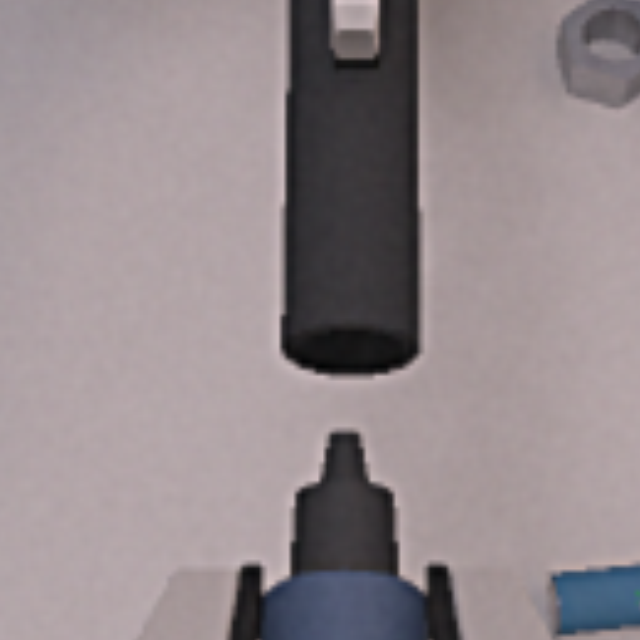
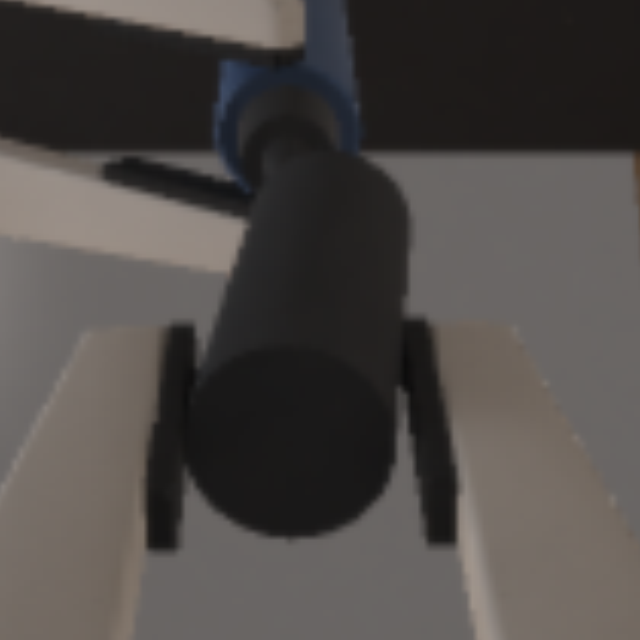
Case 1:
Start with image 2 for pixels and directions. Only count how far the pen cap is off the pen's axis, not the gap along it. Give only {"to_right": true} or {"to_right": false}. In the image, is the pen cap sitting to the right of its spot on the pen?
{"to_right": true}
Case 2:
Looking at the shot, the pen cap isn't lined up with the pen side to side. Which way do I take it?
Left
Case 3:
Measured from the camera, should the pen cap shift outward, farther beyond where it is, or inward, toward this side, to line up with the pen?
Inward
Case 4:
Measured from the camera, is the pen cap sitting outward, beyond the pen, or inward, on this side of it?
Outward
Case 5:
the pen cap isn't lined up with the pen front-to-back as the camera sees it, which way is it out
back, away from the camera
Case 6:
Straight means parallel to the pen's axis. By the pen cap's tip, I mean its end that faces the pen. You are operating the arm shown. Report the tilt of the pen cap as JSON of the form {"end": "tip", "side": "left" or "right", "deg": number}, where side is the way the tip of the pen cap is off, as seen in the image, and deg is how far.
{"end": "tip", "side": "right", "deg": 5}
